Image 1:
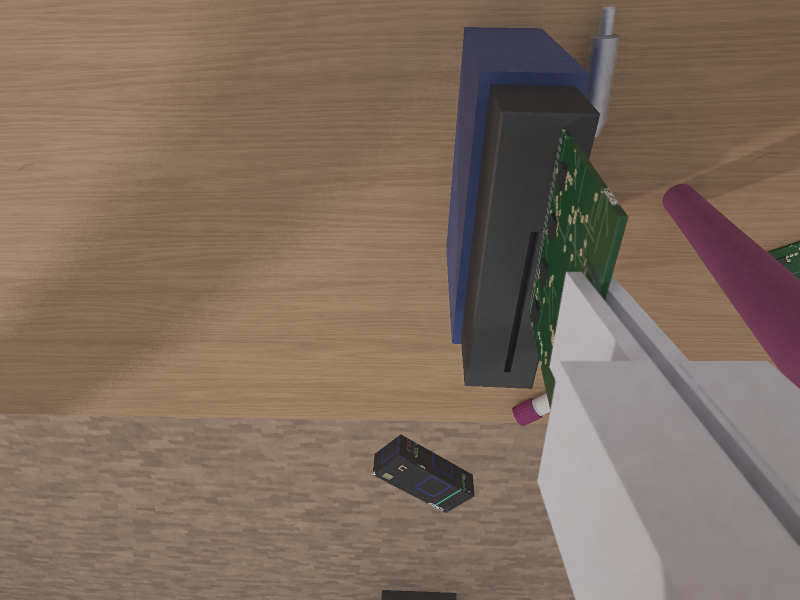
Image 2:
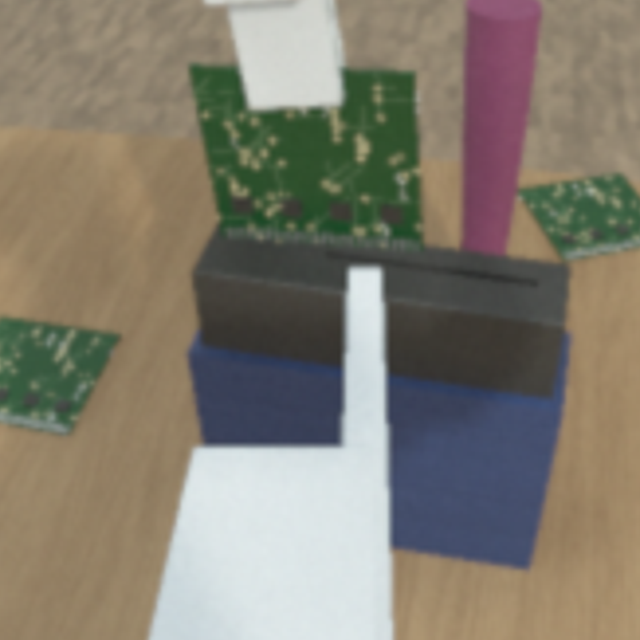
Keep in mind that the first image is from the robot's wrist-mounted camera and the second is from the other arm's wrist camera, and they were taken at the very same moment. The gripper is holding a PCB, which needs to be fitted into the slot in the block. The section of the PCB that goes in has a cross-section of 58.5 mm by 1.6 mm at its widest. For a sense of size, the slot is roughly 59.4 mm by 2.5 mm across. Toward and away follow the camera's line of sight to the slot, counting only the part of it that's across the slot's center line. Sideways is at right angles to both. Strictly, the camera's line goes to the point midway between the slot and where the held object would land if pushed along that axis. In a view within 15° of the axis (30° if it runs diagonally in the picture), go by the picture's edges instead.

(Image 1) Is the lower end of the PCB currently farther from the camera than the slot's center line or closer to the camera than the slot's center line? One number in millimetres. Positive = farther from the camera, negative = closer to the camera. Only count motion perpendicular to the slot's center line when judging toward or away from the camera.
-28
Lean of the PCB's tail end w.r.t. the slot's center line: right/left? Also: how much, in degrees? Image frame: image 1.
1° left
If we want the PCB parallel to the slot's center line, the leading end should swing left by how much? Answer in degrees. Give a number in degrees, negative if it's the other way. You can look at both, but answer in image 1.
1
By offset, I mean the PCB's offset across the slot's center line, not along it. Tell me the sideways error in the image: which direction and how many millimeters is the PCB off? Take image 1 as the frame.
Right, 15 mm
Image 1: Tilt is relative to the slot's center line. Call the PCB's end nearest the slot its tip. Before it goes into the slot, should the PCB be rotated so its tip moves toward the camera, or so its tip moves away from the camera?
It should be rotated so its tip moves toward the camera.
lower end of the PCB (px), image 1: [545, 229]
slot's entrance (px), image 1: [519, 309]
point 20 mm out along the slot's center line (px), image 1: [529, 349]
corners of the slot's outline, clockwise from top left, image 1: [530, 232], [539, 232], [510, 372], [503, 372]
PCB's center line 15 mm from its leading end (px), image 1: [554, 253]
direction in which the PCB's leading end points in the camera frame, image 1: [0.10, -0.55, 0.83]
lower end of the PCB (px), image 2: [321, 242]
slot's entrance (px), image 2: [430, 268]
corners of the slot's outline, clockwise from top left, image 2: [327, 251], [537, 280], [536, 286], [325, 256]
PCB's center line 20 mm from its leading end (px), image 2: [313, 185]
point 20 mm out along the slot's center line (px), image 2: [433, 210]
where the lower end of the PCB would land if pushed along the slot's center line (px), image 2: [321, 247]
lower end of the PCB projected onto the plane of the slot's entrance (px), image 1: [544, 226]
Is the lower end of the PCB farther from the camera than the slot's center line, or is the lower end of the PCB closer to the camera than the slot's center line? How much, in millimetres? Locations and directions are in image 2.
9 mm farther
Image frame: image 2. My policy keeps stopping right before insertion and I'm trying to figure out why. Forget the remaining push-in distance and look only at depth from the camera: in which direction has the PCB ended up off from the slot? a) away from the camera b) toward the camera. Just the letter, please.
a
